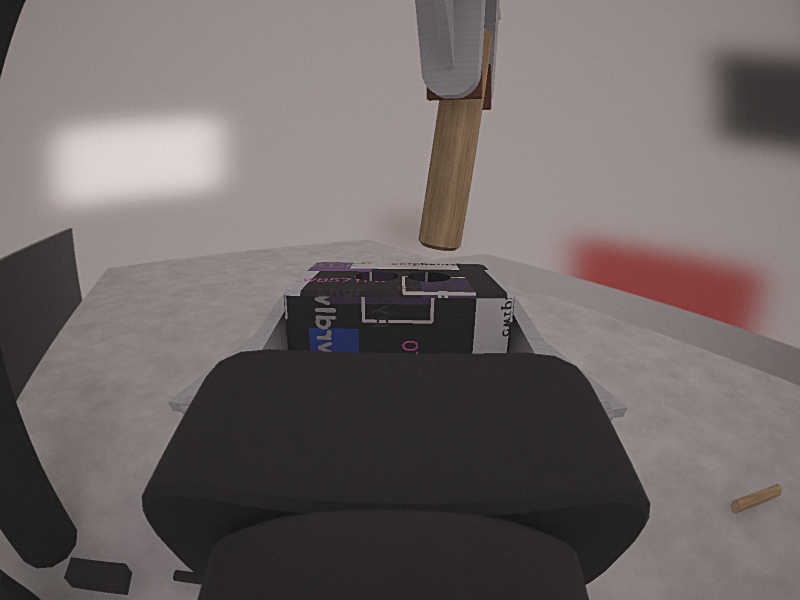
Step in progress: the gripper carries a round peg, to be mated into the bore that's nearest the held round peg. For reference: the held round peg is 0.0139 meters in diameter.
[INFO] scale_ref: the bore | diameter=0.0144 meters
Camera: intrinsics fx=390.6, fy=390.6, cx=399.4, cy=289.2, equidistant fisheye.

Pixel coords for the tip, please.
[438, 246]
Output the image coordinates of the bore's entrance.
[429, 276]
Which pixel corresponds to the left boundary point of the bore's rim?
[407, 276]
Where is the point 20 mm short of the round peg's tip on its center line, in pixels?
[448, 186]
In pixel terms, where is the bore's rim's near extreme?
[428, 281]
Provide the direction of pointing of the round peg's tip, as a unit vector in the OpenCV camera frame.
[-0.14, 0.94, 0.30]
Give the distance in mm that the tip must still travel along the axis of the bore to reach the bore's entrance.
10.0 mm
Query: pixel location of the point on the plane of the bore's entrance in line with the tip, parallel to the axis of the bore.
[437, 276]
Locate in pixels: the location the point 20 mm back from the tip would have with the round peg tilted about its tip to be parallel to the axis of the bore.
[440, 185]
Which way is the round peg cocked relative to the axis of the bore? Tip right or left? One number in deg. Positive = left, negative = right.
+8
